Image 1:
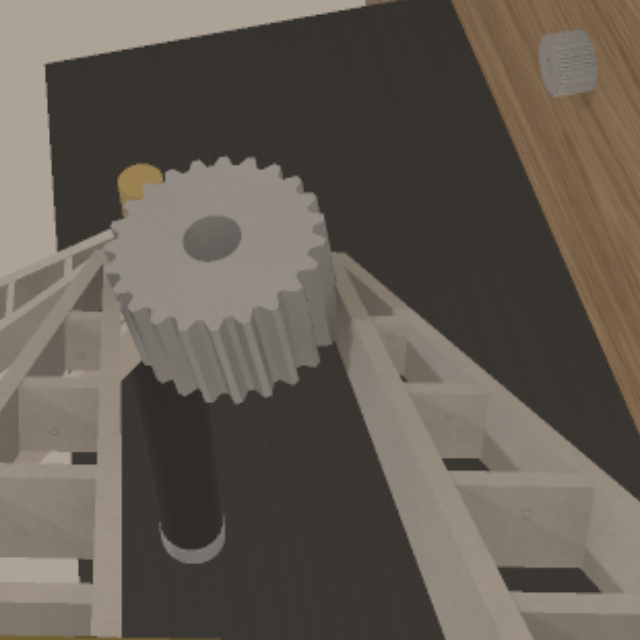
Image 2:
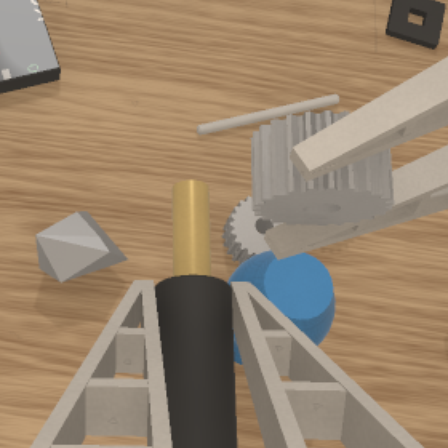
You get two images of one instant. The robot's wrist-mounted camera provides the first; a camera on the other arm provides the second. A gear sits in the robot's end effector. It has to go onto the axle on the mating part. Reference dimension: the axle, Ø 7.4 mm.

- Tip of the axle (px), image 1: (140, 180)
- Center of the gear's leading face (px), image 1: (234, 312)
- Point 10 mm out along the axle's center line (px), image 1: (133, 136)
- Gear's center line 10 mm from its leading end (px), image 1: (221, 269)
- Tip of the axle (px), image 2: (190, 188)
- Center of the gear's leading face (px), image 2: (322, 208)
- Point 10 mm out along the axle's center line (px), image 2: (189, 143)
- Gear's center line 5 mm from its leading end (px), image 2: (321, 186)
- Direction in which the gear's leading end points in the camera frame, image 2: [-0.02, 0.96, -0.28]
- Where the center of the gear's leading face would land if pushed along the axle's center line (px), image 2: (322, 218)
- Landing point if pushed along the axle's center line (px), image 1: (235, 321)
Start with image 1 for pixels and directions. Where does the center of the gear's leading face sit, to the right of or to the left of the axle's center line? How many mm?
11.9 mm right
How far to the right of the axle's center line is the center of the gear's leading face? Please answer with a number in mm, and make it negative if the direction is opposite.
11.9
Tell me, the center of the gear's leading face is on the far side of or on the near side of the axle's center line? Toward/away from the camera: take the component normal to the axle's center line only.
Near side
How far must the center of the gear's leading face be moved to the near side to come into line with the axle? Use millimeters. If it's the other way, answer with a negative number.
-30.2
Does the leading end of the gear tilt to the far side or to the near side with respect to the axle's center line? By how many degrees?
0°
